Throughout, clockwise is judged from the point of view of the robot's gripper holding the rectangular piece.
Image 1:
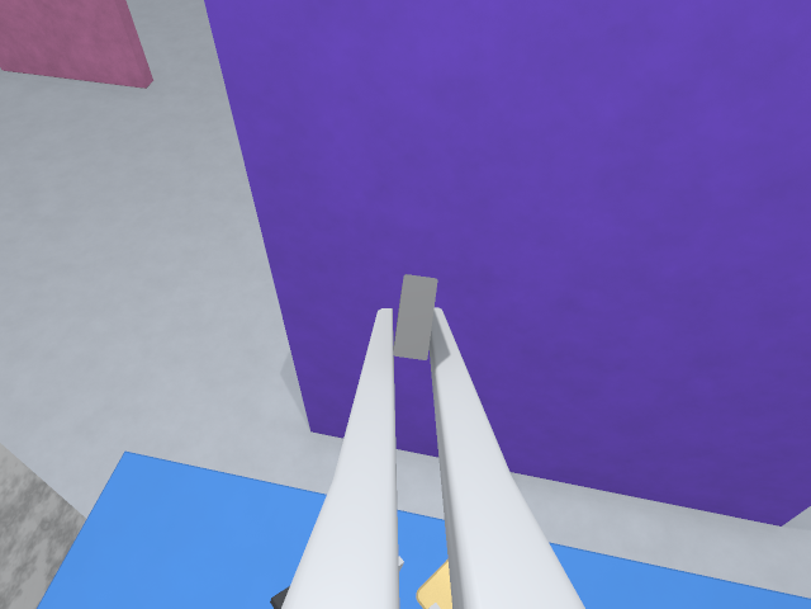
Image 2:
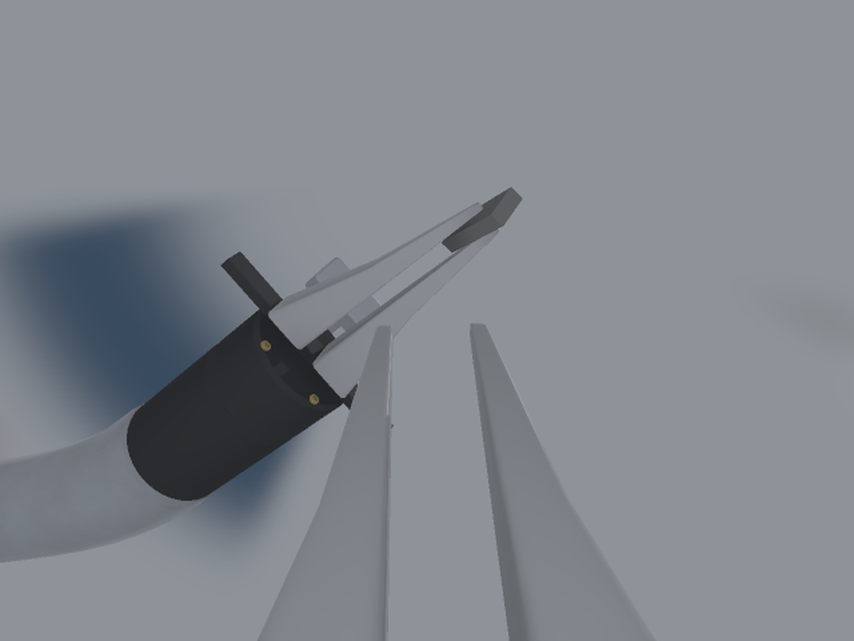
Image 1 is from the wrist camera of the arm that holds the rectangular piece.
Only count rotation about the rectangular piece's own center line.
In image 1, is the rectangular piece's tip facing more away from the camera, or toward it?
Away
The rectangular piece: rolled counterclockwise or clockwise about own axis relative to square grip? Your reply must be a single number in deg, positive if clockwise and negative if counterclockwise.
9
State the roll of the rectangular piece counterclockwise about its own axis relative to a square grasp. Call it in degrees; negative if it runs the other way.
-9
